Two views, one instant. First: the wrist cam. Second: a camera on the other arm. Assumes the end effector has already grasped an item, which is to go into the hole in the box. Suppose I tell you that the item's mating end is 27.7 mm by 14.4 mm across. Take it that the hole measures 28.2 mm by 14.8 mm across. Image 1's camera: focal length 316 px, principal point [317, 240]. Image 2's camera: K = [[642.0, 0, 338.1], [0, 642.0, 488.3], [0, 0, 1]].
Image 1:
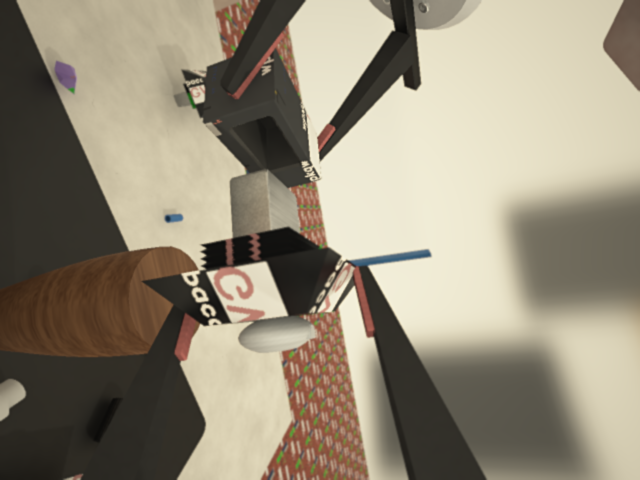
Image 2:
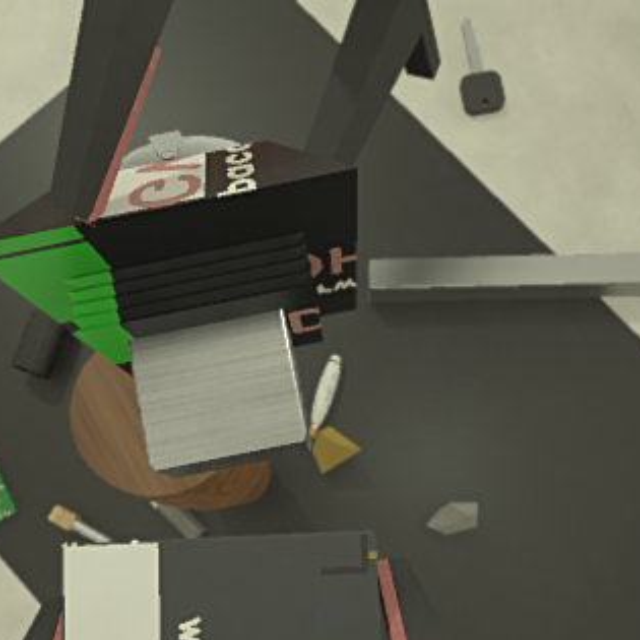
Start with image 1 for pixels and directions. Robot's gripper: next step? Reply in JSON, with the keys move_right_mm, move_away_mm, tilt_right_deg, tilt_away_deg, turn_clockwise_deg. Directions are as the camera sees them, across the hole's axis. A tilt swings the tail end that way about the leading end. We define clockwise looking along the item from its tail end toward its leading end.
{"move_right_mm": 1.5, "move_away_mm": -5.1, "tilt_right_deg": -3, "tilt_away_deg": -8, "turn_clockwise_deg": 0}

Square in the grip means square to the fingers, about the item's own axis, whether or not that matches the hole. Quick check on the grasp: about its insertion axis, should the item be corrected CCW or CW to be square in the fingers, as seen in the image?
CW

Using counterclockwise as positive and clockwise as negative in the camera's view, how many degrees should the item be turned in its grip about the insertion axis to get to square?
-16°

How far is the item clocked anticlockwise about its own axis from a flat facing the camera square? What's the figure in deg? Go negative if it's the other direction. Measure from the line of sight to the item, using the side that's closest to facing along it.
+24
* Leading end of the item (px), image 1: [265, 187]
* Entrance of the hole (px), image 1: [268, 148]
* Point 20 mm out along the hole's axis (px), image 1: [270, 194]
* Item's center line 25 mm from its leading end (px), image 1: [271, 252]
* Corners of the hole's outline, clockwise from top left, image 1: [231, 129], [270, 117], [300, 164], [267, 173]
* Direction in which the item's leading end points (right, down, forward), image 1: [-0.12, -0.96, 0.24]
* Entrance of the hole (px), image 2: [257, 535]
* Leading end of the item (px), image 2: [236, 460]
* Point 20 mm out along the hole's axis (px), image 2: [253, 422]
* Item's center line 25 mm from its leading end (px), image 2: [211, 329]
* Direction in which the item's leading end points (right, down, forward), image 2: [0.19, 0.98, -0.08]
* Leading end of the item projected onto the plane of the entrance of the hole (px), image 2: [238, 536]
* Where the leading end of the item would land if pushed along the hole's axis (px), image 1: [265, 157]

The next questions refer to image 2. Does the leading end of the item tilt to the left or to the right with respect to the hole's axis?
Right

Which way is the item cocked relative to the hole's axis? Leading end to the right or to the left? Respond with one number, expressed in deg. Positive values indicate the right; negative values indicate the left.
+9

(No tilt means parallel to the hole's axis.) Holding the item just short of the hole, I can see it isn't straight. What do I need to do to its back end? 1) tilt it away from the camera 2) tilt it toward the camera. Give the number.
2
